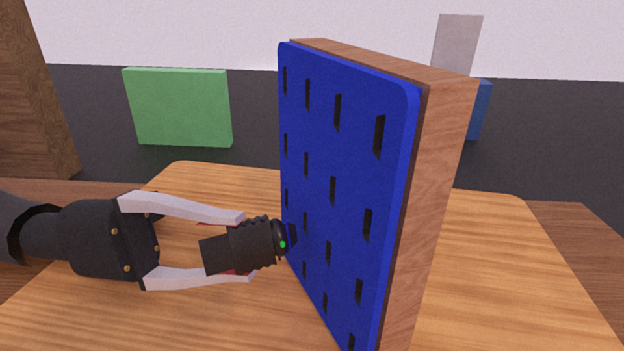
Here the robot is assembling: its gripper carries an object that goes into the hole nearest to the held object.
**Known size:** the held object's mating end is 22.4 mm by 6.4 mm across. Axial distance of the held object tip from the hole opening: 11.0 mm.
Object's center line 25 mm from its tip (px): (265, 241)
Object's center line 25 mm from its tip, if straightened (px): (265, 241)
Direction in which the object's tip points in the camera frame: [0.92, -0.21, 0.32]
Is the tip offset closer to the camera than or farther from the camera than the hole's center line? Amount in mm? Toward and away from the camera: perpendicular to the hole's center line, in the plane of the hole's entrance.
Unclear from this view: somewhere between 8.0 mm closer and 3.0 mm farther. A closer look or another angle would help.
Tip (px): (295, 232)
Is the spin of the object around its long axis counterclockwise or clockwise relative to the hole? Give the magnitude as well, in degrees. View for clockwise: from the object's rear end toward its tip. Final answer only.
15 deg counterclockwise
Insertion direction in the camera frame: [0.90, -0.20, 0.39]
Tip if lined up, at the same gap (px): (292, 226)
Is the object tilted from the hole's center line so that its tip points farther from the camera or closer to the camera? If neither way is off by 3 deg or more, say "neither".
Closer
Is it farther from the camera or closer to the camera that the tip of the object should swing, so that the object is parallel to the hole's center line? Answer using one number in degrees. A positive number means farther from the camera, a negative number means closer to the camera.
4
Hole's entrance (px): (304, 222)
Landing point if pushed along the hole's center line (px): (308, 228)
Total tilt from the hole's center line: 4 deg
